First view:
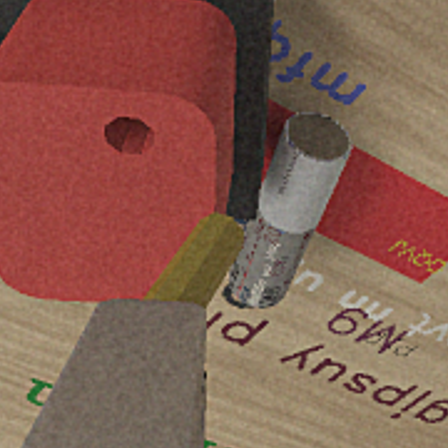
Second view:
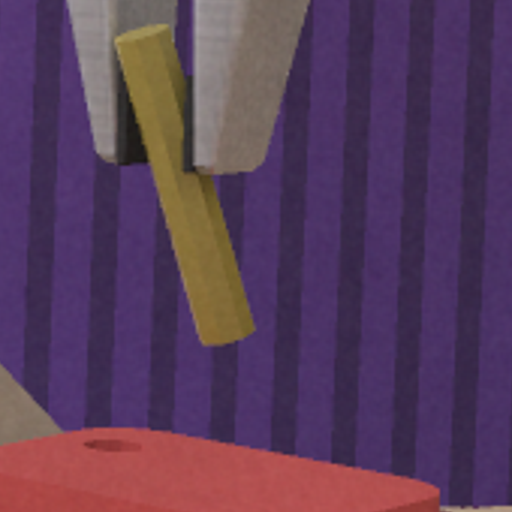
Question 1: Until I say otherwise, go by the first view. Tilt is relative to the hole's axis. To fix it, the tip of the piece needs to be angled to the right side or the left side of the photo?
It needs to be angled to the left side.
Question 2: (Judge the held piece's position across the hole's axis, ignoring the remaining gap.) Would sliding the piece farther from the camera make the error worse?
Yes
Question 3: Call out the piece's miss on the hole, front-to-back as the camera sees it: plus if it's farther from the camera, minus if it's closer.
+2.9 mm
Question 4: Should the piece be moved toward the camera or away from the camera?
toward the camera
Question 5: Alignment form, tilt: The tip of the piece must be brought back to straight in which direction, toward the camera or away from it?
The tip must be brought back 7° toward the camera.
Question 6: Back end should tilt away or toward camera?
away
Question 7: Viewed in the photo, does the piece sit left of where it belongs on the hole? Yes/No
No
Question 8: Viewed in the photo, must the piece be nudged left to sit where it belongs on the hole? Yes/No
Yes
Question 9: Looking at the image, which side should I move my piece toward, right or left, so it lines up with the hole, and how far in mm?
Left, 21.9 mm
